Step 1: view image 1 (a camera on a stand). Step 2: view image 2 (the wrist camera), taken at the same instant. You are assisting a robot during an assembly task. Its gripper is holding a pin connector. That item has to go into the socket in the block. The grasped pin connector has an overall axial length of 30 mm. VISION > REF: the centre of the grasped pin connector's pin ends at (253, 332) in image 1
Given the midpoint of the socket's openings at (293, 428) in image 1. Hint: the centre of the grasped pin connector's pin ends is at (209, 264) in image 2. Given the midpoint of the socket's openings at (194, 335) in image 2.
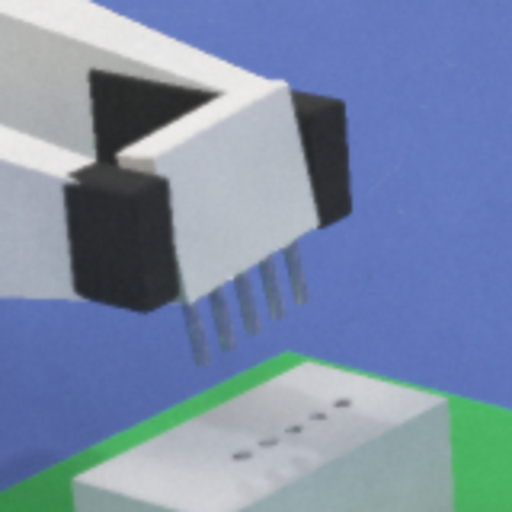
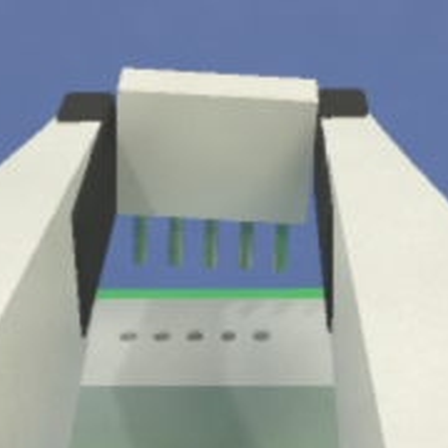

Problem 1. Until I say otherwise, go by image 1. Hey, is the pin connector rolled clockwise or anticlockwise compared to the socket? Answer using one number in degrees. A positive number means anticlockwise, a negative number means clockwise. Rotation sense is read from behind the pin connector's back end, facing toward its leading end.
1.5
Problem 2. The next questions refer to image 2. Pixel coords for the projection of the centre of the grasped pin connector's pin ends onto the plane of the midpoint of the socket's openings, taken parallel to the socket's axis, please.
(212, 346)
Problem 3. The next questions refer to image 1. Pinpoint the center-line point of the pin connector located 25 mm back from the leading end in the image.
(211, 151)
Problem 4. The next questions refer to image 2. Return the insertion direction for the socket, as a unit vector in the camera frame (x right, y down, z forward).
[0.01, 0.92, 0.39]
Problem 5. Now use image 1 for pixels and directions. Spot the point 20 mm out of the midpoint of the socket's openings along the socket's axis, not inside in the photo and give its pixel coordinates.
(283, 285)
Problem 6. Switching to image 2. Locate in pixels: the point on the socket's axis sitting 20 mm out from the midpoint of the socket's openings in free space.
(189, 217)
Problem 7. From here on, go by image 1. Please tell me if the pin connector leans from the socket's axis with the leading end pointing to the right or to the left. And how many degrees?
right, 8.2°
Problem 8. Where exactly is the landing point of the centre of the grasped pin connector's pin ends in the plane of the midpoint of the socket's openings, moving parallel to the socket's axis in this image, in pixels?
(261, 430)
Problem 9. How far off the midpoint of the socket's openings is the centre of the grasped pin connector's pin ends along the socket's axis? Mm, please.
13.8 mm
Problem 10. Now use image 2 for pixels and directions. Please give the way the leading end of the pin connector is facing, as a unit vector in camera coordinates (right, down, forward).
[-0.07, 0.87, 0.49]
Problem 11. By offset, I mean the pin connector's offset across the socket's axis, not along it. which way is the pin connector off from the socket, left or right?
right
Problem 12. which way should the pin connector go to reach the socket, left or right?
left
